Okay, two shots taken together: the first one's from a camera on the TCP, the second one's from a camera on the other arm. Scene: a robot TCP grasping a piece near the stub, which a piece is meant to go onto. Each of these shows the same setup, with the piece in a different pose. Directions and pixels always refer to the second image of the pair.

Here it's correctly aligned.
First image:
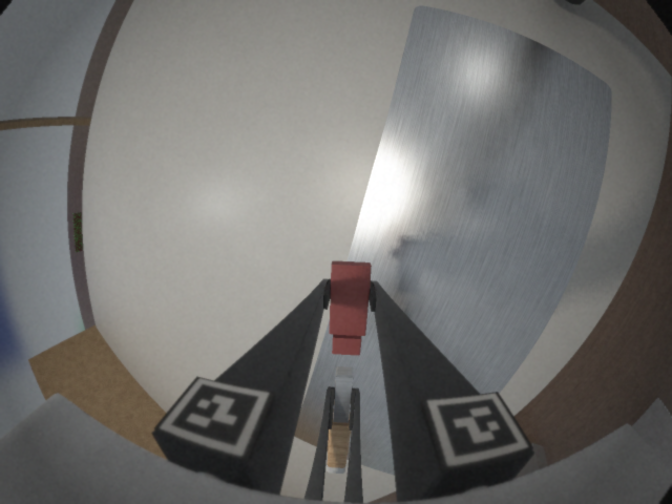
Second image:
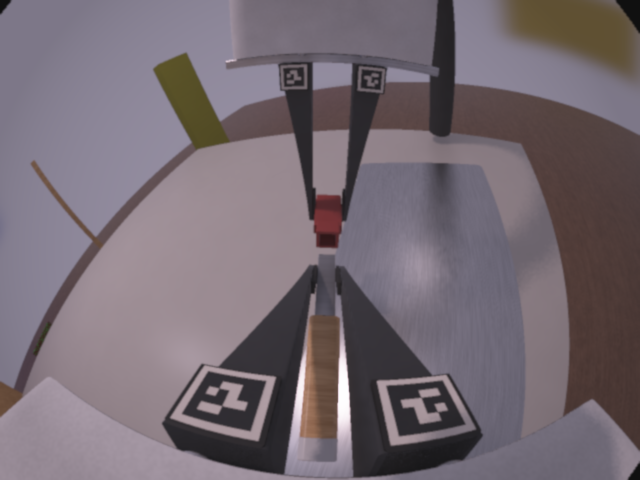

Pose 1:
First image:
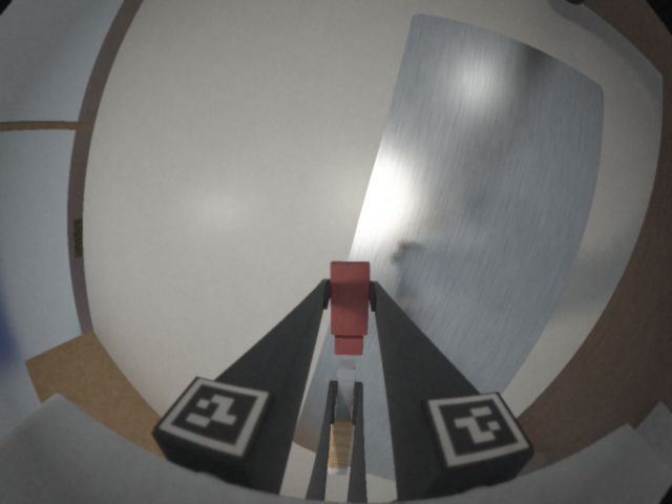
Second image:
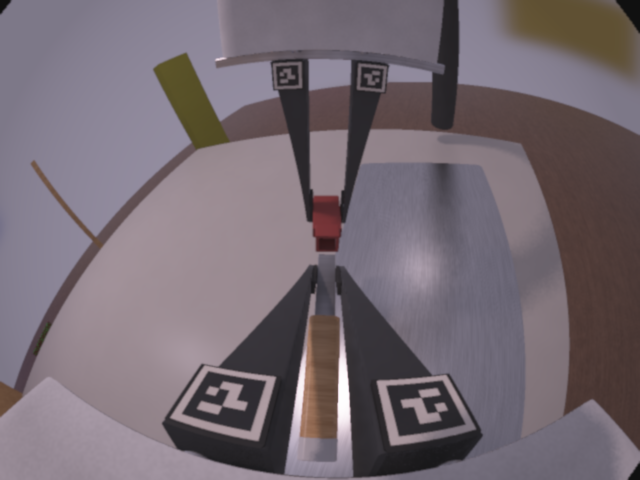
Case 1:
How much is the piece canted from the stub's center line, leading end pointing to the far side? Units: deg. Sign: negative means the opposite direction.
2
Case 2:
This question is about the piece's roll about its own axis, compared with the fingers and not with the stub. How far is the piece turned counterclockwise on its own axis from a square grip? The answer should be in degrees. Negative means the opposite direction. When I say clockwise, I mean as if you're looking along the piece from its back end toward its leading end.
0
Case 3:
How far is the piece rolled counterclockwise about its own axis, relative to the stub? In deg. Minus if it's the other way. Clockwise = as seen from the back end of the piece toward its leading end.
0
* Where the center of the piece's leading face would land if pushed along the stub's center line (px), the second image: [326, 257]
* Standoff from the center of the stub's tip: 12.0 mm

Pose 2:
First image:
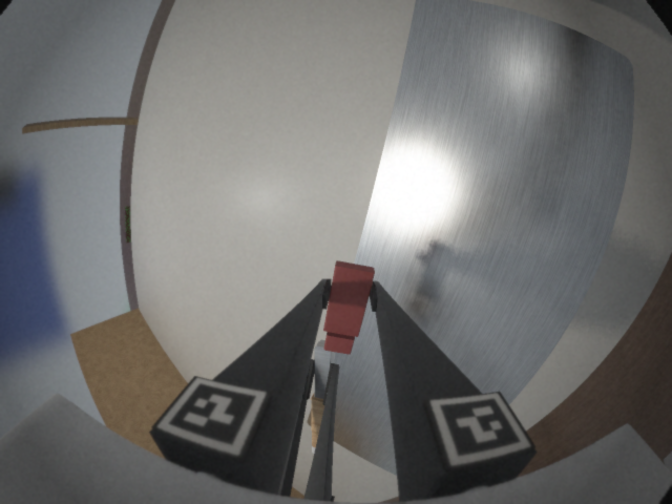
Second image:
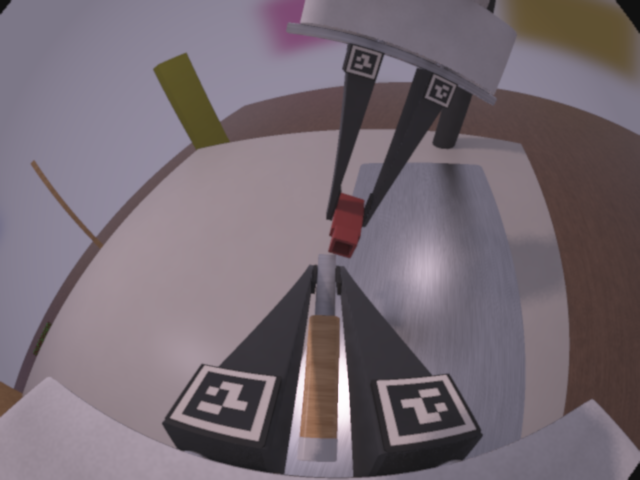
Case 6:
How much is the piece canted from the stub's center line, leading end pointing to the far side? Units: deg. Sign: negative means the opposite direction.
4
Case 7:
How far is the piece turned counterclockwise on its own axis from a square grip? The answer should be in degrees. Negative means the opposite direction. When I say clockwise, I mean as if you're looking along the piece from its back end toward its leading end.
0
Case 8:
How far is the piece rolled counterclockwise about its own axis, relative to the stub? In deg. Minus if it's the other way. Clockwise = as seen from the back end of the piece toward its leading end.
12
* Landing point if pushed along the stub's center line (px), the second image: [342, 253]
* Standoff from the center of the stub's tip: 4.7 mm
